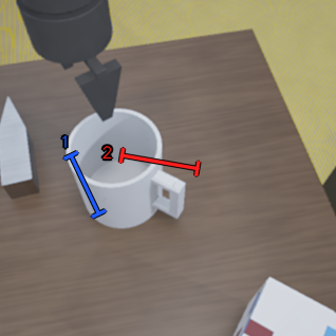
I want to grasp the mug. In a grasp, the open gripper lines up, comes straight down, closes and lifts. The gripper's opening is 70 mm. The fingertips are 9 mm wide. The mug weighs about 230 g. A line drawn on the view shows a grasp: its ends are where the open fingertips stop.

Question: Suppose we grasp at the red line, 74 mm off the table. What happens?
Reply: It's held firmly, and lifts cleanly.
